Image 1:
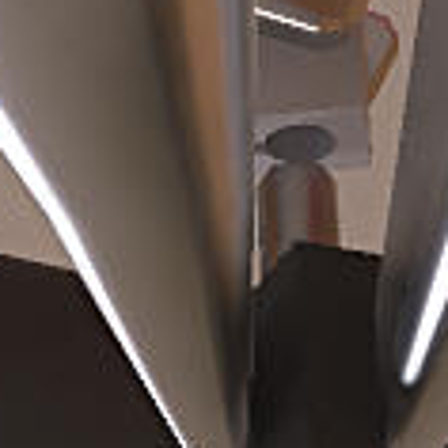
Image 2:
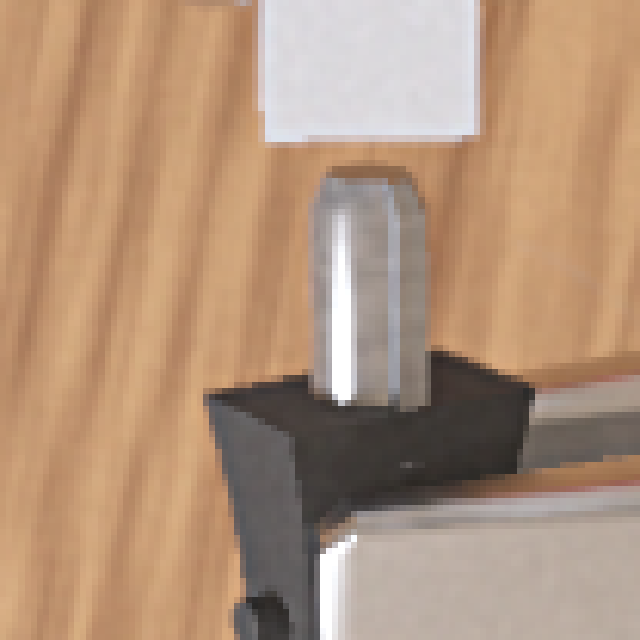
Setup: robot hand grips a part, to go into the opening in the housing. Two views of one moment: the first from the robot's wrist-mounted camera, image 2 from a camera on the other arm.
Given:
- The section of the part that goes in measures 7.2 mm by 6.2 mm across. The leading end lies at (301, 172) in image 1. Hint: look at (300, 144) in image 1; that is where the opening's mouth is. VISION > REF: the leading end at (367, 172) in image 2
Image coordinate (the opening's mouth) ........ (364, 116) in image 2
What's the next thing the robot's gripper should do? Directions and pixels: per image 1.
Turn the part 30.2° counterclockwise, as seen from its back end. Then slide it straight in.

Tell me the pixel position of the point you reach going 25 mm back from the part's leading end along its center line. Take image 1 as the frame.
(315, 431)

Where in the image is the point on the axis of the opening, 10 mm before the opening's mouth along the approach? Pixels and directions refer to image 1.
(304, 242)

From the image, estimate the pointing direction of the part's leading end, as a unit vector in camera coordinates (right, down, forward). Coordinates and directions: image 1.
[-0.04, -0.93, 0.35]

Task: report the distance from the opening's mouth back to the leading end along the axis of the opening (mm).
3.0 mm

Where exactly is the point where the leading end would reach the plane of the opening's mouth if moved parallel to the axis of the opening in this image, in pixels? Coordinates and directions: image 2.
(367, 116)

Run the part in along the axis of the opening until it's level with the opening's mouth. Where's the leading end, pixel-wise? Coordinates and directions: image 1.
(300, 143)
